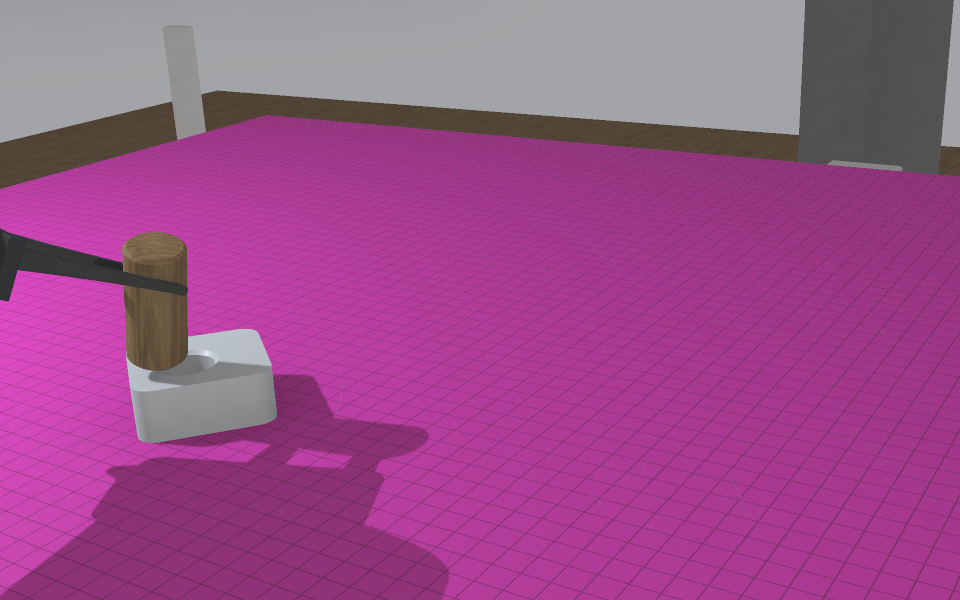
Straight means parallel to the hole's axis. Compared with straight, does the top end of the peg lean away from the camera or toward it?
toward
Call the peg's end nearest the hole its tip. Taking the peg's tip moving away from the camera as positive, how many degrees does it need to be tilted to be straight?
-15°
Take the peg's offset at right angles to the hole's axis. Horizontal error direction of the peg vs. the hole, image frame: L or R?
L
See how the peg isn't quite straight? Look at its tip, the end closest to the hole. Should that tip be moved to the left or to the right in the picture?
Right
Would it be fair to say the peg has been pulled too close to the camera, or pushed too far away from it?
pulled
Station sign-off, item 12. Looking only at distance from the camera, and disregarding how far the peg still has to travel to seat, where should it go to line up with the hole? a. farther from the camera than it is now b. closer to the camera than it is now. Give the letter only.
a
